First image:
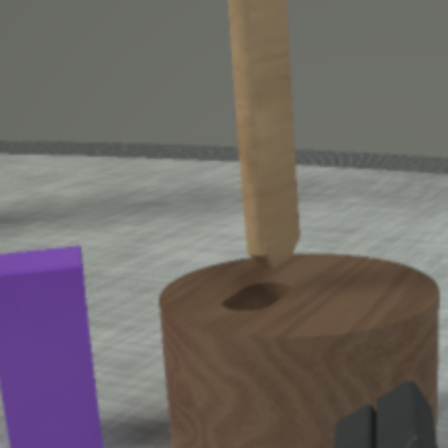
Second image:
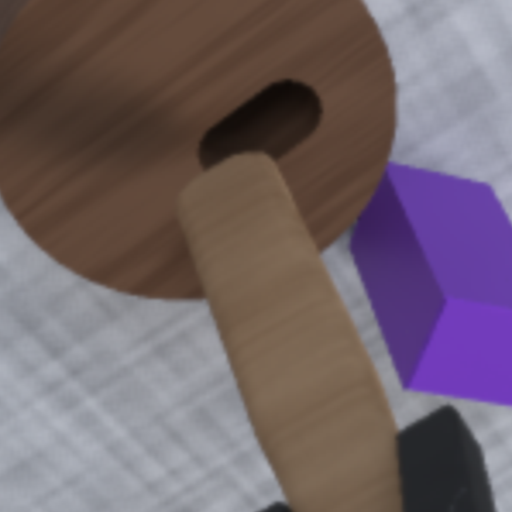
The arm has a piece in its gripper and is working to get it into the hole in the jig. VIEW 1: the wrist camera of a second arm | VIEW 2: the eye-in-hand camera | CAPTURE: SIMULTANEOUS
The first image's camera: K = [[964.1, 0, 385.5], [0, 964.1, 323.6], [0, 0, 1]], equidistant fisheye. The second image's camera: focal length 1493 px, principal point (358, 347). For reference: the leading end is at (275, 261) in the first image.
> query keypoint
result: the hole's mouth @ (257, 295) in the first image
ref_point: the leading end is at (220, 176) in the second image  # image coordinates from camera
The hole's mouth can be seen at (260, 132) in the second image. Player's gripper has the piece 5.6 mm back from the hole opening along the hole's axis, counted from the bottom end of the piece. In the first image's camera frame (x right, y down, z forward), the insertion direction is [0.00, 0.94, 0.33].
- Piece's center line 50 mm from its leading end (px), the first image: (259, 30)
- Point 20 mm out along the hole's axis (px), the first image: (253, 203)
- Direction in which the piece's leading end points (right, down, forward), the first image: [0.03, 0.92, 0.38]
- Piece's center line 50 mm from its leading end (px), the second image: (300, 367)
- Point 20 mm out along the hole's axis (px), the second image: (282, 200)
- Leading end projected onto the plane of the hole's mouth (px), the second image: (215, 157)
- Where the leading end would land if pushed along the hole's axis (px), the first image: (276, 286)
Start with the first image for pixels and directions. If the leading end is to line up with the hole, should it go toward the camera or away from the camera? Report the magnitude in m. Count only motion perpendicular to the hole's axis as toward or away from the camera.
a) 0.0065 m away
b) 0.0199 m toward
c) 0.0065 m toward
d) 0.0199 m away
c
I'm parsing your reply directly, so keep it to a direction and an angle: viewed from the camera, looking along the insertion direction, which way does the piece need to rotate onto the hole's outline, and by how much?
counterclockwise 9°
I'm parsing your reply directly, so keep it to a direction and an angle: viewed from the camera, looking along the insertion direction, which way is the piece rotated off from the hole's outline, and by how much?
clockwise 9°
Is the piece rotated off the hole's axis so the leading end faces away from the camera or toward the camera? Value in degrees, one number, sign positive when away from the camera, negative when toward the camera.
3
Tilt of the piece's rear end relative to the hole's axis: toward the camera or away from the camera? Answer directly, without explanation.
Toward
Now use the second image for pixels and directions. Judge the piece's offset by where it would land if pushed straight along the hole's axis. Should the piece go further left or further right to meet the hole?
right
